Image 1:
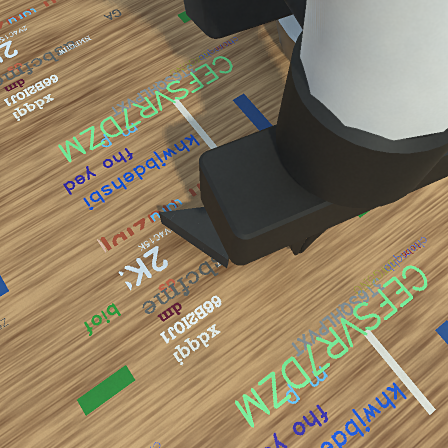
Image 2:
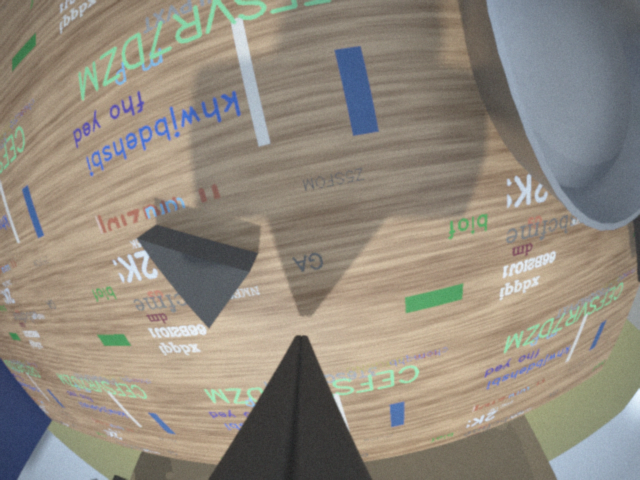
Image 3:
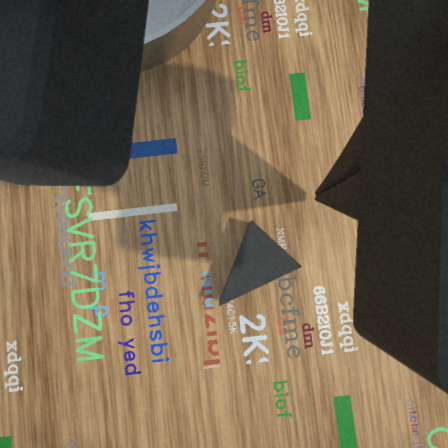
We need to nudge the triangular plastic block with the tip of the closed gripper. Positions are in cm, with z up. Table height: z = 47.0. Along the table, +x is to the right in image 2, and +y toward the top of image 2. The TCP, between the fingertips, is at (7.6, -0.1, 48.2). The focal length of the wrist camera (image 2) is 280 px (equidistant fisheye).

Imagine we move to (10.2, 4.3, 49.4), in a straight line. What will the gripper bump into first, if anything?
Nothing
